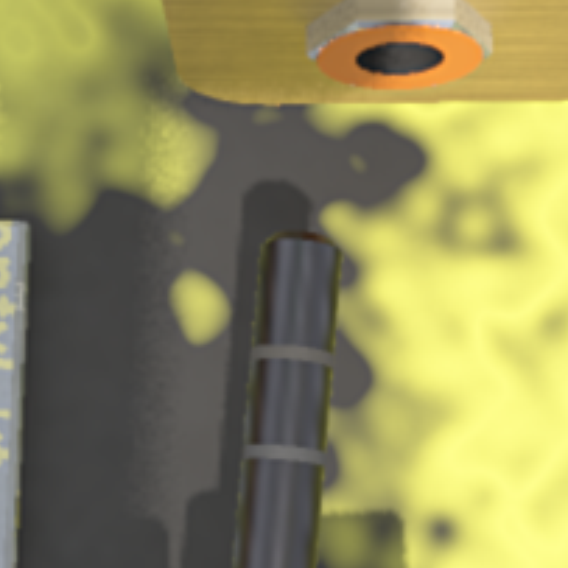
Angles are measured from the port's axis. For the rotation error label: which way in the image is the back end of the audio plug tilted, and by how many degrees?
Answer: Left, 5.7°
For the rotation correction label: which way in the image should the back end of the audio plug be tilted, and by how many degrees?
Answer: Right, 5.7°
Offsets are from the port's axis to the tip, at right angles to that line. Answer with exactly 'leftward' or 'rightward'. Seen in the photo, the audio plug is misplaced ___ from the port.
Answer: leftward
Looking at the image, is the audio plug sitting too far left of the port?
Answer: Yes
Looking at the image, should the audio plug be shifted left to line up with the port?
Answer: No
